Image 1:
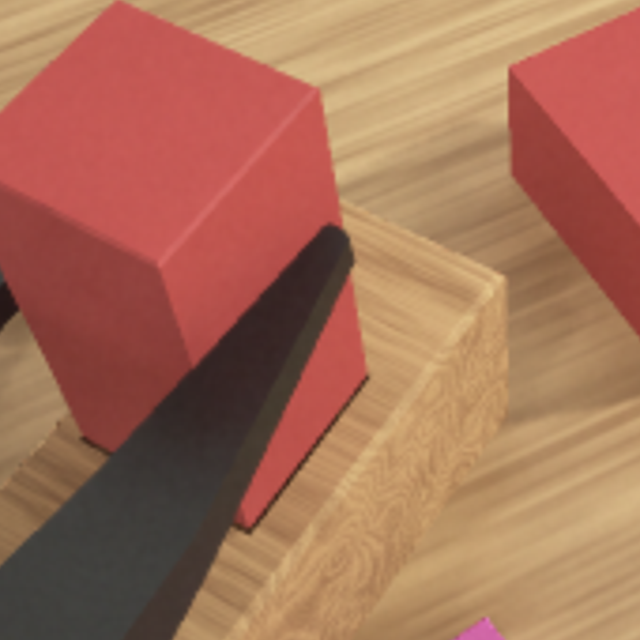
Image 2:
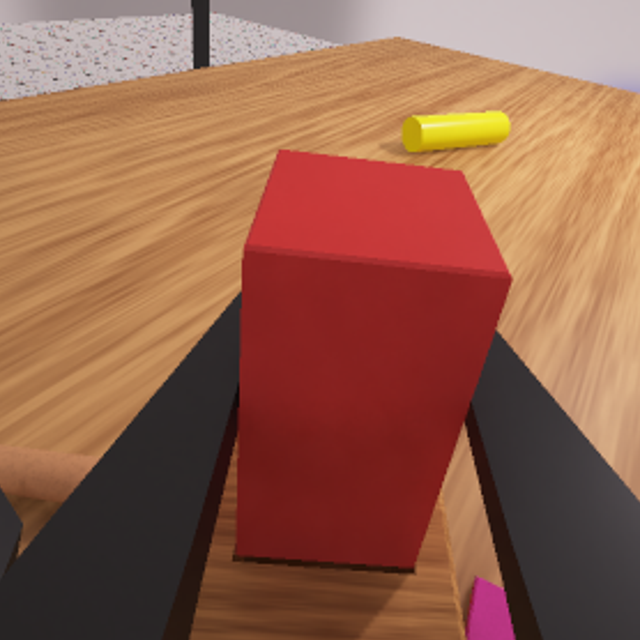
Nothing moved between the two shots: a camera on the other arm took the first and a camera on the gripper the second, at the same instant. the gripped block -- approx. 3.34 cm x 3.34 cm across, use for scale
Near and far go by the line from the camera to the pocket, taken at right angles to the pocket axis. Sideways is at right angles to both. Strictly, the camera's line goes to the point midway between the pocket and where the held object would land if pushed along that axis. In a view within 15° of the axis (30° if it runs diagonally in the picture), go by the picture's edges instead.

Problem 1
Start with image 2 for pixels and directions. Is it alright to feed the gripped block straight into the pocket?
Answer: Yes. It's lined up and straight, so push it straight in.
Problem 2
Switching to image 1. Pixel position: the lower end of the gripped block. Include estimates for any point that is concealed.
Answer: (227,405)
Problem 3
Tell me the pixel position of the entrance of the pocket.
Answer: (226,407)
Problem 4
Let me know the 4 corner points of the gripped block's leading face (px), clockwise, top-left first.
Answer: (207,296), (363,376), (248,526), (87,436)
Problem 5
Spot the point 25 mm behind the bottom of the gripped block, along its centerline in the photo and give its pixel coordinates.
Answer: (198,317)
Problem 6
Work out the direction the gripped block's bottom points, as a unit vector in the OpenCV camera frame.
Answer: [0.02, 0.55, 0.84]
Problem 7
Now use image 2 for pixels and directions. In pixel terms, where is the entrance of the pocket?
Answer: (328,482)
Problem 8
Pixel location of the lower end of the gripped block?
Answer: (329,481)
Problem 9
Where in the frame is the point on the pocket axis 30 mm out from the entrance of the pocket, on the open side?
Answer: (346,383)
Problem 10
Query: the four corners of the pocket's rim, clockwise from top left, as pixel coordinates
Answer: (261,411), (401,424), (416,575), (231,561)
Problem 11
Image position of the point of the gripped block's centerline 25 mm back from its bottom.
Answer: (342,400)
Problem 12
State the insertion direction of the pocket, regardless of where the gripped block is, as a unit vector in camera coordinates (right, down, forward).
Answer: [-0.13, 0.86, 0.50]
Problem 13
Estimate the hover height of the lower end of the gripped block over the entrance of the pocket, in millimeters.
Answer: 0.3
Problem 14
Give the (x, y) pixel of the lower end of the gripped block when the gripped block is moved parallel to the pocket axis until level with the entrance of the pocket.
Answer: (328,482)
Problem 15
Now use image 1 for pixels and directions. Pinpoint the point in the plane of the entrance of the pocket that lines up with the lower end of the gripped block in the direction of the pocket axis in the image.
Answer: (227,406)
